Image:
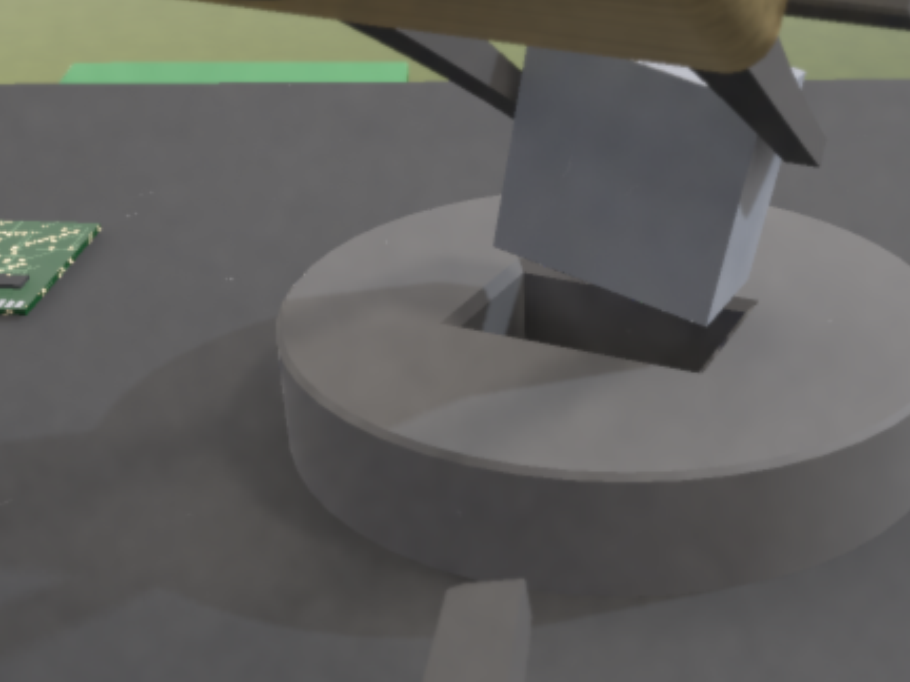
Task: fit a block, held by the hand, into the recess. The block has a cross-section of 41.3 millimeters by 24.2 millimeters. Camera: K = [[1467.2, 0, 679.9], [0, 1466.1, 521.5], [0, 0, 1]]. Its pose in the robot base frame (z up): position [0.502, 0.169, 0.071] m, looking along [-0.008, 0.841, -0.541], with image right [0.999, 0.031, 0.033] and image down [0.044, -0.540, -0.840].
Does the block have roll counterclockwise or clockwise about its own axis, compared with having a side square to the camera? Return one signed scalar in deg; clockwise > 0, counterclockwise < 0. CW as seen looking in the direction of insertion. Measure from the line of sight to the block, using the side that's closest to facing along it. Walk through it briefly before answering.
Across its lower end, its midline runs from (521, 225) to (727, 303)
Square to the camera, that would run from (512, 237) to (733, 290)
So it's rolled about 17° clockwise
Answer: 17

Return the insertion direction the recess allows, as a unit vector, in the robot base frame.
[0.00, 0.00, -1.00]

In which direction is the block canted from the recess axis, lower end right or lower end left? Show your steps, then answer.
Lower end at (623, 264)
30 mm back along its center line: (658, 106)
If it were straight, that would be at (625, 100)
The difference has a component of 33.2 px right
At about 5.86 px/mm, that's 33.2 / 5.86 = 5.7 mm
Its tail end leans asin(5.7 / 30) = 11° that way, so its lower end points left
Answer: left

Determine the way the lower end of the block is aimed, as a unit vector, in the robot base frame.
[-0.19, 0.03, -0.98]

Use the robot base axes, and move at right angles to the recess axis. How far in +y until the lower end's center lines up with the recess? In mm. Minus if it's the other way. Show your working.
Move right ≈ -3.6 mm, along [1.00, 0.07, 0.00]
Move away from the camera ≈ 0.5 mm, along [-0.07, 1.00, 0.00]
y: -3.6 × 0.07 + 0.5 × 1.0 = 0.2 mm
Answer: 0.2

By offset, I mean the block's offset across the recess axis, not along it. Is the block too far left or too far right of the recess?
right

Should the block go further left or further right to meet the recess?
left

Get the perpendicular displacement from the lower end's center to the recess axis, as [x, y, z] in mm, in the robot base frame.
[-3.6, 0.3, 0.0]

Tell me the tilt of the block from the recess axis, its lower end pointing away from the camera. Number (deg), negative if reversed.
3

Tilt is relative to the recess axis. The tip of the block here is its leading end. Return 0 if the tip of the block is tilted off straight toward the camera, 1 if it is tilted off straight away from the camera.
1

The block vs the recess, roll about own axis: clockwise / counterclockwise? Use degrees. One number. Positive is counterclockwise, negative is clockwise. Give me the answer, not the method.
0
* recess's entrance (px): (603, 311)
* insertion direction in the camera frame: [-0.03, 0.84, 0.54]
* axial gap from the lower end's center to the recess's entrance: 9.8 mm
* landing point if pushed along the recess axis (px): (622, 313)
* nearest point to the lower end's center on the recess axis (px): (603, 262)
